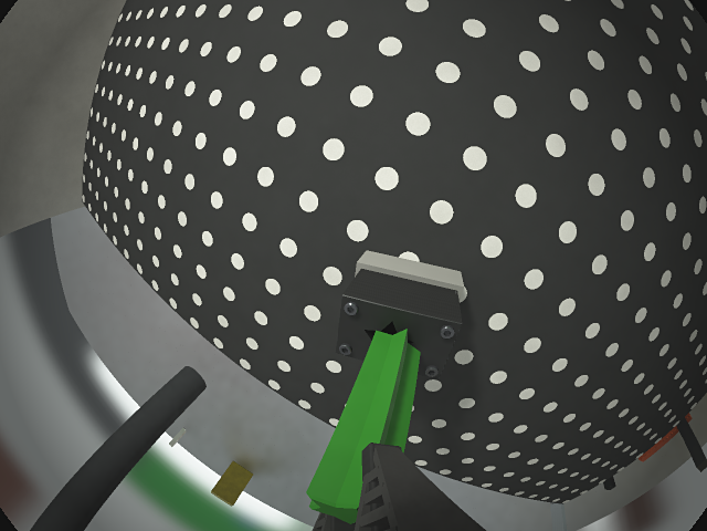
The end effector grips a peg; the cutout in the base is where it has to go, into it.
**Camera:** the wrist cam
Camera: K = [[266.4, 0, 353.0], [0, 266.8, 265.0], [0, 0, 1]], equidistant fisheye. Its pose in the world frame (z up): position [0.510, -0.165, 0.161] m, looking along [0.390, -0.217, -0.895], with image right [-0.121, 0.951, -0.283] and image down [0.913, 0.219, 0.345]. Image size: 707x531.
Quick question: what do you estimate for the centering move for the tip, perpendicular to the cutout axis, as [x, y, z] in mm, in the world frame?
[0.0, -4.2, 0.0]
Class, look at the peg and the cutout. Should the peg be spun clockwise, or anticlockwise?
anticlockwise
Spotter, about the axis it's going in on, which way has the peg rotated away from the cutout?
Clockwise
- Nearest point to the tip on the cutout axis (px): (386, 343)
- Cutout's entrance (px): (387, 342)
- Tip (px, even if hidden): (395, 345)
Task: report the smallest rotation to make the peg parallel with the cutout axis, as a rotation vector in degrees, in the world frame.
[0, 0, 0]
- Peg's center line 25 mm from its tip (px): (385, 382)
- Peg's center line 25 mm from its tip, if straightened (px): (385, 382)
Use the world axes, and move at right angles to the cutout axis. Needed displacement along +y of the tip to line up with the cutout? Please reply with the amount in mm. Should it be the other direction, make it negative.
-4
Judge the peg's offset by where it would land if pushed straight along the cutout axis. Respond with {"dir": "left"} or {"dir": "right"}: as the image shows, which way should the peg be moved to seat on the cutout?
{"dir": "left"}
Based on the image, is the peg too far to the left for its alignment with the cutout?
No
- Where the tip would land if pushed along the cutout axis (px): (395, 344)
